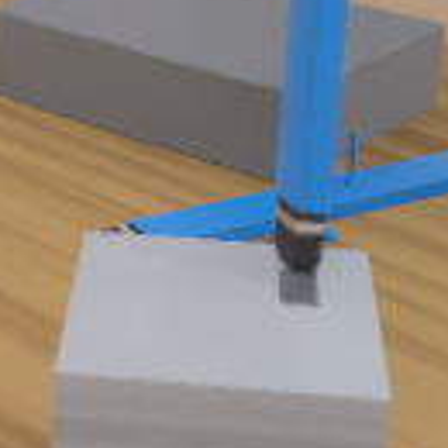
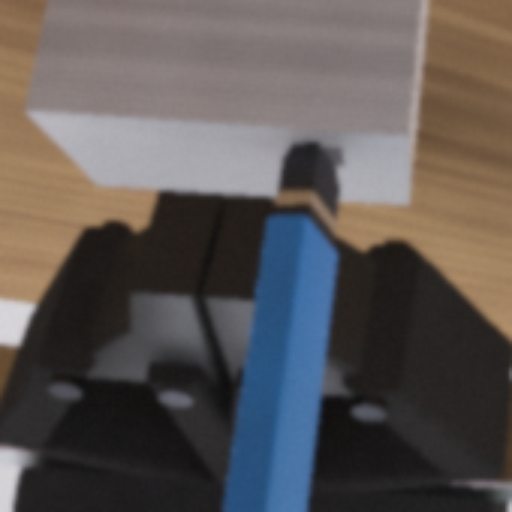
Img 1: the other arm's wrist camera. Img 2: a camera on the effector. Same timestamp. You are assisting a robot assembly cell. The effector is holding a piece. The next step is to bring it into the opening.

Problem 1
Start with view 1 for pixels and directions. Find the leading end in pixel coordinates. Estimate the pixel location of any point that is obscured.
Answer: (295, 266)
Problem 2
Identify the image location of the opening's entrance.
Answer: (298, 287)
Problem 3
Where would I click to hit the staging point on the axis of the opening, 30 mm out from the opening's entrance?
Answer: (325, 19)
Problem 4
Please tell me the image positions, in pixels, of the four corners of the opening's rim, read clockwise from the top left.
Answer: (278, 268), (316, 271), (319, 306), (280, 303)
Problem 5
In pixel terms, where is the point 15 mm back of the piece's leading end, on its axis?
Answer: (307, 131)
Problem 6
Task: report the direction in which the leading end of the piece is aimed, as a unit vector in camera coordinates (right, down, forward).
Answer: [-0.05, 0.98, 0.21]
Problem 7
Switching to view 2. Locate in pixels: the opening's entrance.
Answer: (320, 155)
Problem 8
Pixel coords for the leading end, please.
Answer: (314, 154)
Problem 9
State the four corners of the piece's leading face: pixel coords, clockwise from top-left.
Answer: (292, 142), (318, 141), (336, 166), (311, 167)
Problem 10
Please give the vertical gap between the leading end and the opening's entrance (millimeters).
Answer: 0.7 mm
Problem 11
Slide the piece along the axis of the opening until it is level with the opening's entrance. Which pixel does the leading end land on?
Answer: (315, 146)
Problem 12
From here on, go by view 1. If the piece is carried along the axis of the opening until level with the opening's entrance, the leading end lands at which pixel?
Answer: (295, 271)
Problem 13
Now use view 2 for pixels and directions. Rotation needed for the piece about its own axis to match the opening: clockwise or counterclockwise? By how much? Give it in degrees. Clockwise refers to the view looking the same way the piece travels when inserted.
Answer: clockwise, 15°
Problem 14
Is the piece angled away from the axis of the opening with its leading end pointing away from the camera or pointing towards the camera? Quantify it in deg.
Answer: away, 10°
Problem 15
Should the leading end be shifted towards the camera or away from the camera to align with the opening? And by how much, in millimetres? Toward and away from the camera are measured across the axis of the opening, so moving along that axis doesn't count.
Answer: away, 3.7 mm
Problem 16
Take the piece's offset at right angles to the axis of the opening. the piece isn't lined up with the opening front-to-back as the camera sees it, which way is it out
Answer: forward, toward the camera
